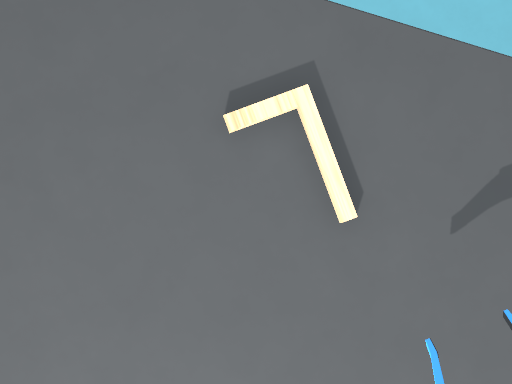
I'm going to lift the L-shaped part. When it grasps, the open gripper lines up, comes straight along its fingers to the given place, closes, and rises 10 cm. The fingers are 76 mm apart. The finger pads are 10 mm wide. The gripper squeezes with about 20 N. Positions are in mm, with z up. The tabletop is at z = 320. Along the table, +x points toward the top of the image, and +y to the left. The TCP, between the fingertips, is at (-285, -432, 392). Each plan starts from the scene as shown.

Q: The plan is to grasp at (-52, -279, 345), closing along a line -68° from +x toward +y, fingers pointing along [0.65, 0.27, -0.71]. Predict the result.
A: The fingers miss it, and close on air.

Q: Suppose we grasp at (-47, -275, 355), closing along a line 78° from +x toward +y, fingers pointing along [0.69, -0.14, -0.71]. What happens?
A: The fingers miss it, and close on air.

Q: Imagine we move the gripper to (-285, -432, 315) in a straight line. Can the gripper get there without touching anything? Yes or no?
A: No
